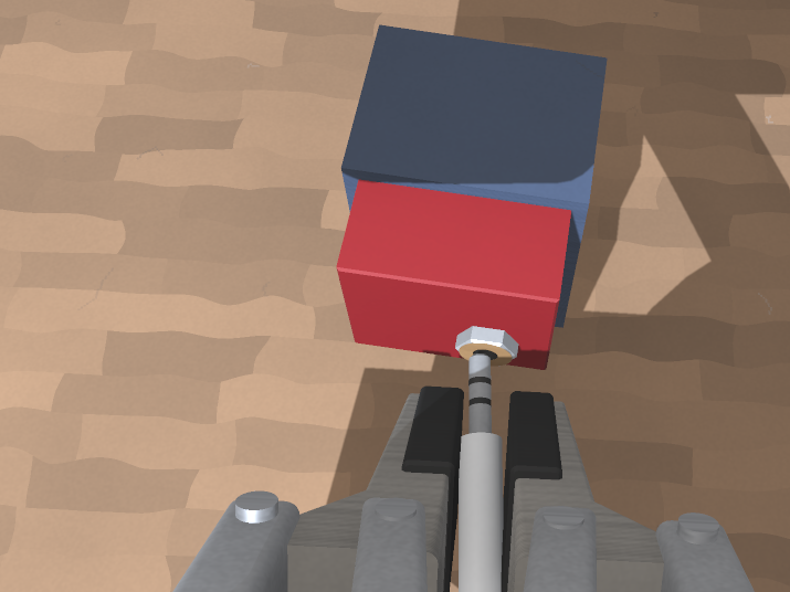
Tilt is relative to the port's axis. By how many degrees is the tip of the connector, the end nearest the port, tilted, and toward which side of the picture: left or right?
9.3° to the left

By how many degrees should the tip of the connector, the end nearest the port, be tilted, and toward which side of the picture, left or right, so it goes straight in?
9.3° to the right

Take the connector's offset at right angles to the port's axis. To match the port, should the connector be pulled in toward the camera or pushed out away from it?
Pushed out

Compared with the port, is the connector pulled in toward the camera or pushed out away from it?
Pulled in

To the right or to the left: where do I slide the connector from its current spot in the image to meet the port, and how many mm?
To the right, 0.9 mm

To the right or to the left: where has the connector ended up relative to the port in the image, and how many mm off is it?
To the left, 0.9 mm

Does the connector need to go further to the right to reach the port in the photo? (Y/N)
Y
